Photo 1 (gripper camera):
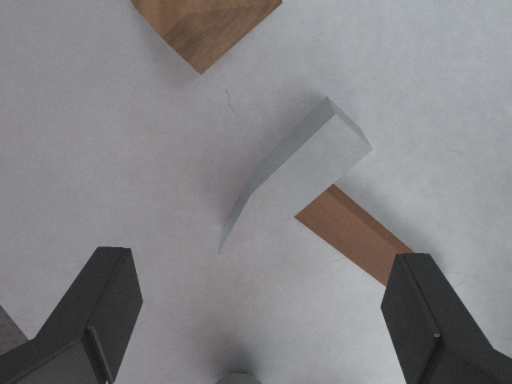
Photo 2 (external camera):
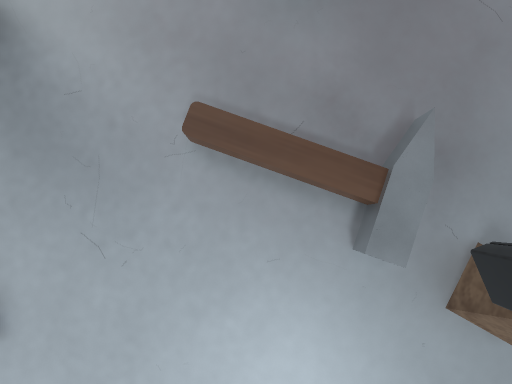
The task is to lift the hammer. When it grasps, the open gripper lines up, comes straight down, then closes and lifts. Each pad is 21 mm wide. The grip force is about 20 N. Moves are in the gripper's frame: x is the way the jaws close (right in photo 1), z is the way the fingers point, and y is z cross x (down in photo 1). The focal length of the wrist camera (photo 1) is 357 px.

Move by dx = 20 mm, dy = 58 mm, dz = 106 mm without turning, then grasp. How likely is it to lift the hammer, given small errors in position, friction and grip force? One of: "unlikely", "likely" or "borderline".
unlikely

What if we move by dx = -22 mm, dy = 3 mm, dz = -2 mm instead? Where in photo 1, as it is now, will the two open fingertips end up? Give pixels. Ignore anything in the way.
(61, 287) and (309, 292)

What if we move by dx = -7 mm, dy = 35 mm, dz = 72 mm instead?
(178, 220) and (317, 223)

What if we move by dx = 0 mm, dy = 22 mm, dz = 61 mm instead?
(185, 212) and (337, 215)

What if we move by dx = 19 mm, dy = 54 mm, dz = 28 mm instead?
(221, 319) and (385, 323)
